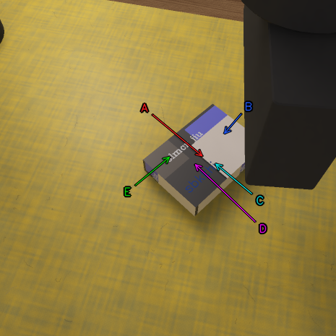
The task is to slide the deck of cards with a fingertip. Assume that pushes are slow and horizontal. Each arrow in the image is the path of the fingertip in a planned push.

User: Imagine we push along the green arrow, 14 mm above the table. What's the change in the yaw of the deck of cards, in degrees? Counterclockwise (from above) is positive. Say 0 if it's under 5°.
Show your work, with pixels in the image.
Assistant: The push goes from (135, 185) to (169, 157).
In the image, it goes mostly right.
The center of mass is at (204, 156).
The push's line passes above the center of mass.
Pushing right, above the center of mass, turns it clockwise.
Answer: -19
